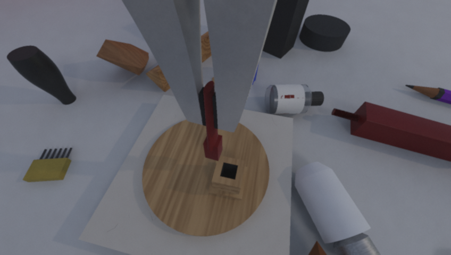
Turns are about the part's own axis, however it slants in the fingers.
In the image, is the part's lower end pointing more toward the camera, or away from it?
Away
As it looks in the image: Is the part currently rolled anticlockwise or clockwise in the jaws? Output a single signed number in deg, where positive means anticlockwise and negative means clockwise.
0
